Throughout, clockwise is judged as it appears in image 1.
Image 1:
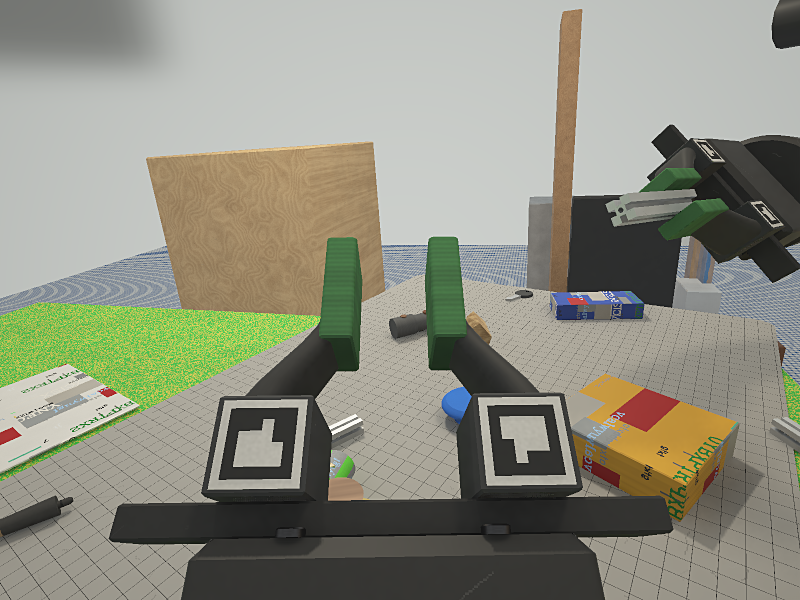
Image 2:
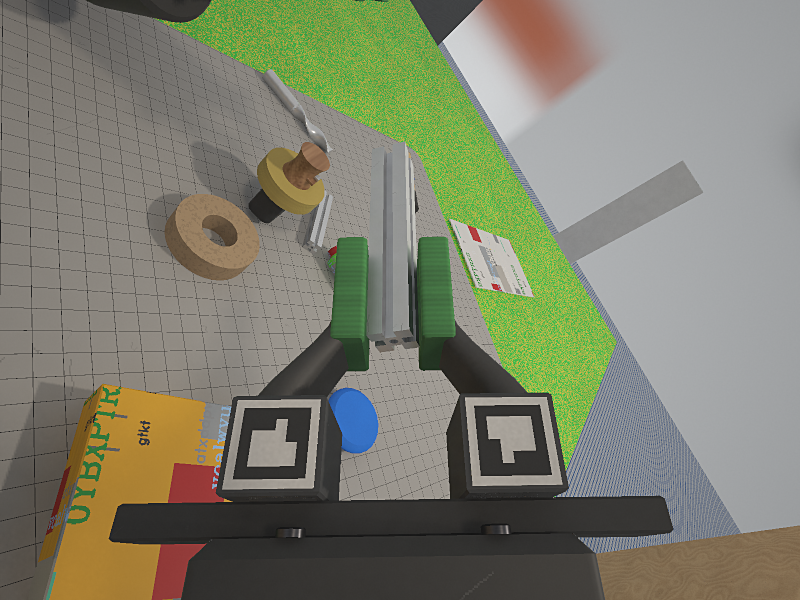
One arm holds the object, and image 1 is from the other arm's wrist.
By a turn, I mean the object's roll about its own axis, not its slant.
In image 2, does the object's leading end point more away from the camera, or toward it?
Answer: away

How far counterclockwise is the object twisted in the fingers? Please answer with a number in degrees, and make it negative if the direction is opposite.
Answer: -15.9

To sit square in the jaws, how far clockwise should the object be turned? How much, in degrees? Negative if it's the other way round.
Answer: -15.9
